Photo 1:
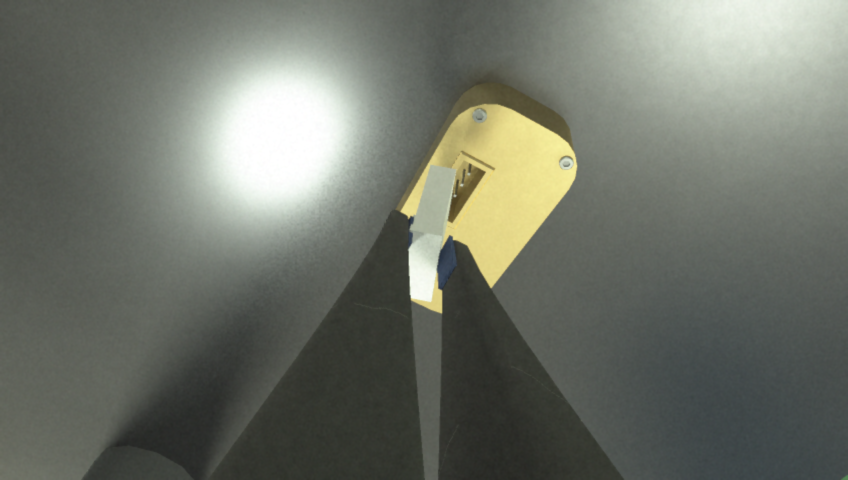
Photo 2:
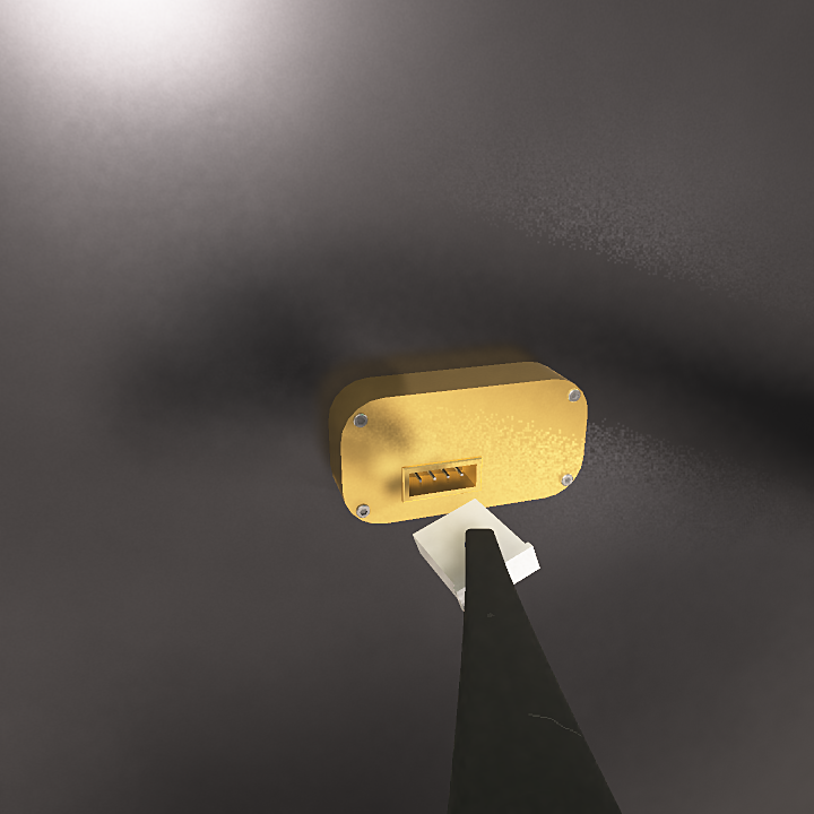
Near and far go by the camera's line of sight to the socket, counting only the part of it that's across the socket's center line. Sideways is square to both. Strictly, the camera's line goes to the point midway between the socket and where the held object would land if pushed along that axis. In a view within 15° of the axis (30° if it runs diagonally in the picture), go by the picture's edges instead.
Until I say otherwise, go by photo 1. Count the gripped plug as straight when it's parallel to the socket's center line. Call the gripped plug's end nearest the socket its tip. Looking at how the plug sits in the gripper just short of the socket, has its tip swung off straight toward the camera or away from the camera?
Its tip has swung 6° toward the camera.
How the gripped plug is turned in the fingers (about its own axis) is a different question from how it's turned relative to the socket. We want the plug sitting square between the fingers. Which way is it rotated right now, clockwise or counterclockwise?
Right now it's rotated counterclockwise, by 20°.
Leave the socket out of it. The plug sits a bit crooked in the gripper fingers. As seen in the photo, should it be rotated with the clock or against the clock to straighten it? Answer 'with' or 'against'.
with
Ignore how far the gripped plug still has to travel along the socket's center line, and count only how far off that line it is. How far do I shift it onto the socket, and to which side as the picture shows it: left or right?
5.0 mm to the right
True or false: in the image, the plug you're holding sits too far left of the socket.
True
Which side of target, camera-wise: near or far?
Near.
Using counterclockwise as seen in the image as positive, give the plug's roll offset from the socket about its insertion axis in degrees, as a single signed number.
20
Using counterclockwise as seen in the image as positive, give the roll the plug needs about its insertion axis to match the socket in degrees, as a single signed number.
-20
